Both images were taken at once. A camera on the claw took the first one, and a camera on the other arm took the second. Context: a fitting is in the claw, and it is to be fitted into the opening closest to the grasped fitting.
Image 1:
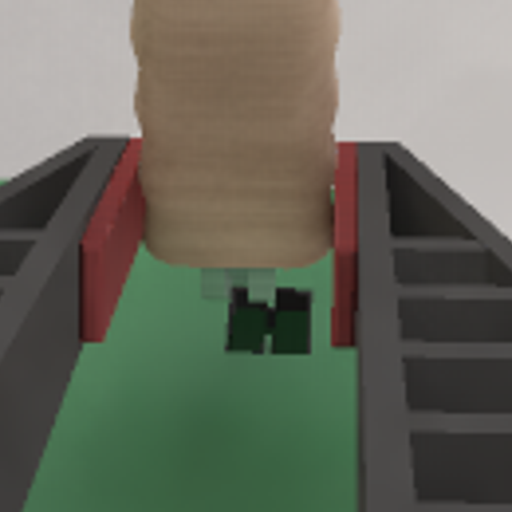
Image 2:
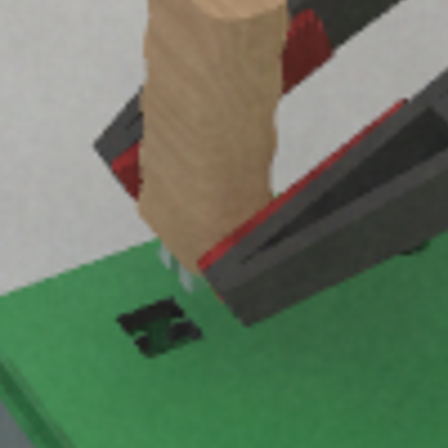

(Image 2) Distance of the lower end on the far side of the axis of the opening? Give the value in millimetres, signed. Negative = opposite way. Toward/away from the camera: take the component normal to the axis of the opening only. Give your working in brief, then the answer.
Image 2: lower end at [198, 271], opening at [159, 327]
Image 1: lower end at [240, 277], opening at [269, 320]
Let g be the gap along the axis, d the offset away from image 2's camera, and s the offset to the right in image 2
s ≈ 3.9 mm
In image 2 it looks 6.3 mm out along the axis: 0.72 g + 0.69 d - 0.01 s = 6.3
In image 1 it looks 3.6 mm out along the axis: 0.66 g - 0.44 d - 0.6 s = 3.6
Solving: g = 8.9 mm, d = -0.1 mm
=> -0.1

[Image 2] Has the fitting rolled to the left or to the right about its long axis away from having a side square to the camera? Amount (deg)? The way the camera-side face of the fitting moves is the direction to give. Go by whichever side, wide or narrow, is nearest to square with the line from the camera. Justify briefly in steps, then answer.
Across its lower end, its midline runs from [177, 279] to [219, 263]
Square to the camera, that would run from [174, 269] to [223, 272]
So it's rolled about 34° to the right
=> 34° right

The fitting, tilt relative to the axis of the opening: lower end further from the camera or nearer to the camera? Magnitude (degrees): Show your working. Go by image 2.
Lower end at [198, 271]
30 mm back along its center line: [213, 47]
If it were straight, that would be at [213, 47]
The difference has a component of 0.0 px further from the camera
At about 6.05 px/mm, that's 0.0 / 6.05 = 0.0 mm
Its rear end leans asin(0.0 / 30) = 0° that way
=> 0°

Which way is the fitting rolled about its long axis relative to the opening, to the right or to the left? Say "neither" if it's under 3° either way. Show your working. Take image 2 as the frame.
Across its lower end, its midline runs from [177, 279] to [219, 263]
Matched to the opening, that would run from [177, 279] to [219, 263]
So it's rolled about 0°
=> neither

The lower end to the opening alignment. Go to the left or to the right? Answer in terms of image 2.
left

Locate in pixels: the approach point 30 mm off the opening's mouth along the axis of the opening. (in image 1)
[267, 63]

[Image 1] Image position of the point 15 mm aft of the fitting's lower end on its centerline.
[238, 146]

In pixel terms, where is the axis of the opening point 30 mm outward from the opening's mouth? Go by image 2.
[169, 116]

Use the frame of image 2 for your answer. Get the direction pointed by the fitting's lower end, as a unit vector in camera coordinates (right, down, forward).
[0.02, 0.72, 0.70]

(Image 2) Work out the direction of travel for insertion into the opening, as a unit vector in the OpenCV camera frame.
[0.02, 0.72, 0.70]

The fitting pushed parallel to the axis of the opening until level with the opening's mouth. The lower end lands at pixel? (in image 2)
[194, 330]

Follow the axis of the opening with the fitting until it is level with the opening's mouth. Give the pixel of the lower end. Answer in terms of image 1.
[242, 348]
